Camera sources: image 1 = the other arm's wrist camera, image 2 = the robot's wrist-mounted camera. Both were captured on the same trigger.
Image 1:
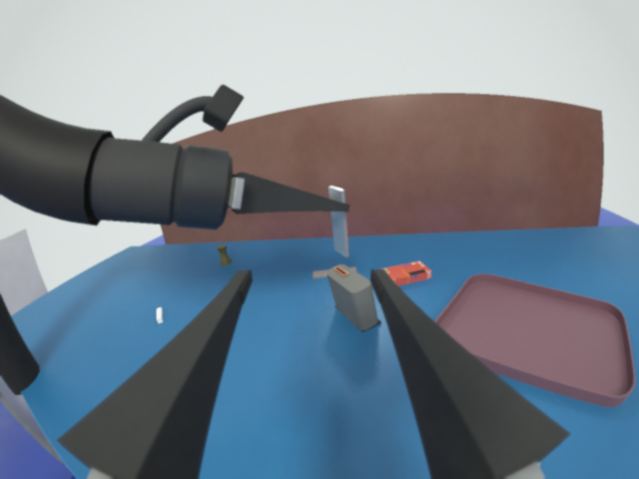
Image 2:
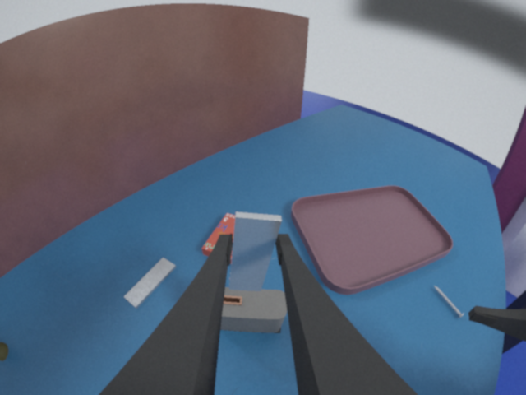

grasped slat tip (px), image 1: (341, 253)
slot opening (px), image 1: (340, 270)
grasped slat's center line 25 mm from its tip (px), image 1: (339, 233)
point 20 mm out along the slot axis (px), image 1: (337, 257)
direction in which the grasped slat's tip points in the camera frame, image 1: [0.11, 0.90, 0.43]
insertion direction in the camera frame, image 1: [0.26, 0.89, 0.37]
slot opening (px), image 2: (226, 299)
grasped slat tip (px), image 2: (244, 288)
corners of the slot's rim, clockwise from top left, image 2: (213, 296), (240, 298), (239, 302), (212, 300)
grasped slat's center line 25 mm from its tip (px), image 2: (248, 270)
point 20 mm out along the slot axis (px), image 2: (223, 291)
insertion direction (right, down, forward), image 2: [-0.02, 0.67, 0.74]
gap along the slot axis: 0.032 m
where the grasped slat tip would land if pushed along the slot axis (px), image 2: (246, 302)
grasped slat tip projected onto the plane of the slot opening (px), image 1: (347, 276)
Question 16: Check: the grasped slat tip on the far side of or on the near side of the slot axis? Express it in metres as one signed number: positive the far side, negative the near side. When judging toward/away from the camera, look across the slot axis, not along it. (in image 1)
-0.016
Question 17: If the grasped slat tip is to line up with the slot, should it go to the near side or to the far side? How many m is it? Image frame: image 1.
far side, 0.016 m
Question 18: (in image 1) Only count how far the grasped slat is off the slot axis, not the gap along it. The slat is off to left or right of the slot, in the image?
Right
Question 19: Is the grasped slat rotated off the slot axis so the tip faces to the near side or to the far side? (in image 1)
far side
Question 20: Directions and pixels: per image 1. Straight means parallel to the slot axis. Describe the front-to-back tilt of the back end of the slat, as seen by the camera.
Leaning toward the camera
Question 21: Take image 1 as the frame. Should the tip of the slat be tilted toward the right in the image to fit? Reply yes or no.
yes
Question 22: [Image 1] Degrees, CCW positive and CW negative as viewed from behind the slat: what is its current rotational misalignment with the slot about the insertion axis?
4°
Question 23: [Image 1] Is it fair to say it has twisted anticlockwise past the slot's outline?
Yes
